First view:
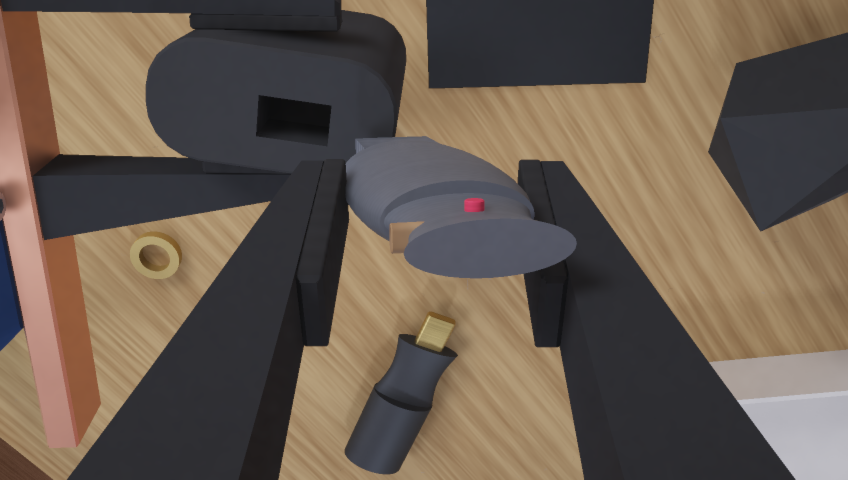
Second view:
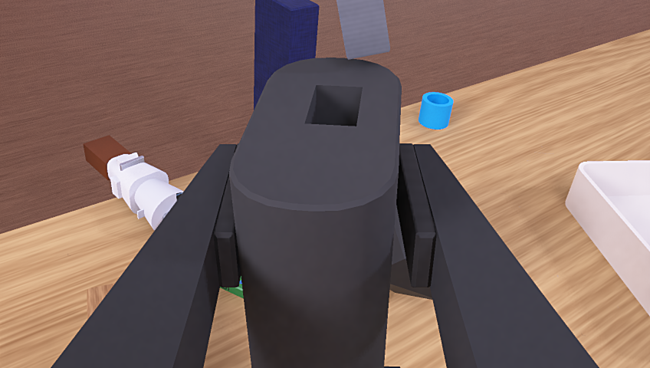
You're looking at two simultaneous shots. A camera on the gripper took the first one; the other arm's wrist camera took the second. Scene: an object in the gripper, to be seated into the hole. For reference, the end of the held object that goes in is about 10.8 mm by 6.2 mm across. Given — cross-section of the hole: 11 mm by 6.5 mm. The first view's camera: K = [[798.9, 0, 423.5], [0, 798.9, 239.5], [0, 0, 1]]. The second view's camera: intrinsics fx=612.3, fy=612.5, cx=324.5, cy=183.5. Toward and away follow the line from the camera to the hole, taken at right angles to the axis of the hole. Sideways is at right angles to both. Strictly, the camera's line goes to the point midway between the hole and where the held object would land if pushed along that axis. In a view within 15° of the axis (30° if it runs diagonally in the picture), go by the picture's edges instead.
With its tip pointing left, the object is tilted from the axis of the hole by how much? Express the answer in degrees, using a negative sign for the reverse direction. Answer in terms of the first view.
6
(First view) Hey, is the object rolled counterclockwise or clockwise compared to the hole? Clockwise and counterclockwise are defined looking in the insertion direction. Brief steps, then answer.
Across its tip, its midline runs from (390, 137) to (391, 176)
Matched to the hole, that would run from (393, 138) to (388, 176)
So it's rolled about 8° counterclockwise
=> Counterclockwise
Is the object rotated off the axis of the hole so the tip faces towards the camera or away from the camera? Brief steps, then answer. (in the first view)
Tip at (391, 157)
50 mm back along its center line: (463, 223)
If it were straight, that would be at (366, 315)
The difference has a component of 112.6 px towards the camera
At about 9.76 px/mm, that's 112.6 / 9.76 = 11.5 mm
Its tail end leans asin(11.5 / 50) = 13° that way, so its tip points away from the camera
=> Away
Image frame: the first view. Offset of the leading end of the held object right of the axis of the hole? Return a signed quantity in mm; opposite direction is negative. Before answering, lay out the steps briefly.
Tip at (391, 157), hole at (293, 121)
Gap along the axis ≈ 1.6 mm
Pushed straight in, it lands at (391, 154)
Its miss has a component of 103.6 px right
Scale that way ≈ 6.6 px/mm
Offset = 103.6 / 6.6 = 15.7 mm
=> 15.7
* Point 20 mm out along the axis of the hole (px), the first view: (268, 161)
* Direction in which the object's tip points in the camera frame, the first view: [-0.17, -0.22, 0.96]
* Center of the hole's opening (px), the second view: (335, 104)
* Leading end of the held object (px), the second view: (366, 48)
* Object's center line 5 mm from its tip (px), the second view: (360, 14)
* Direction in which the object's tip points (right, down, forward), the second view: [0.19, 0.89, 0.41]
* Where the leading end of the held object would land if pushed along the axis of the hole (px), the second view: (365, 58)
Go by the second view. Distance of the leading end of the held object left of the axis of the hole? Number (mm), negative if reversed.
-4.2
